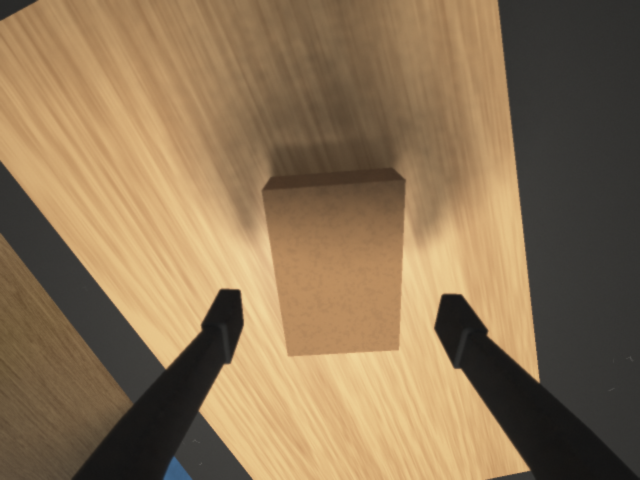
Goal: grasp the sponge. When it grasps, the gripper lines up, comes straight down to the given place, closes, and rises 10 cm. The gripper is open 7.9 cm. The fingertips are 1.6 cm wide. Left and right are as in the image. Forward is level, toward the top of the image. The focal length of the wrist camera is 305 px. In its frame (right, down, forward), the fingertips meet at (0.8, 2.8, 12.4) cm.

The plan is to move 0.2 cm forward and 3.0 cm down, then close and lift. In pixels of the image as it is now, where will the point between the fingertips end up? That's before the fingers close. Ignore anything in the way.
(336, 269)

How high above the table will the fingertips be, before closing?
1.8 cm

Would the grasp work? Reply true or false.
true

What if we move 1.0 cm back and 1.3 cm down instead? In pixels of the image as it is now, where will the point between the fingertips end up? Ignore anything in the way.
(338, 309)

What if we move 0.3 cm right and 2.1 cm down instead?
(344, 281)
